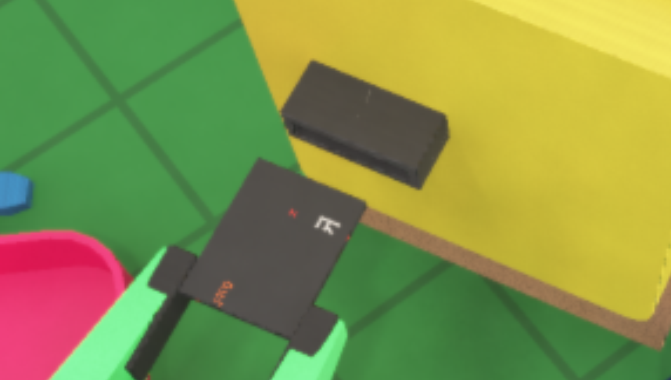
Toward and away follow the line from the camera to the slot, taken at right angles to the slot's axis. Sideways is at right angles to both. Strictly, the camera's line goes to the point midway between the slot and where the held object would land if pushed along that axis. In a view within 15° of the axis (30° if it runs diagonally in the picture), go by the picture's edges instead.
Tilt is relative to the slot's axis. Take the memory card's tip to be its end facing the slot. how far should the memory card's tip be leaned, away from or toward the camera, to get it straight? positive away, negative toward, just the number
-2°
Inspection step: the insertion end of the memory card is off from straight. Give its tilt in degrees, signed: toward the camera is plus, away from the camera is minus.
-2°
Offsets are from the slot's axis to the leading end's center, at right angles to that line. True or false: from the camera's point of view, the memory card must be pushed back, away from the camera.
True
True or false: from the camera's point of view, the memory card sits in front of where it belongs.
True
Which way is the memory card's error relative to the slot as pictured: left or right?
Left
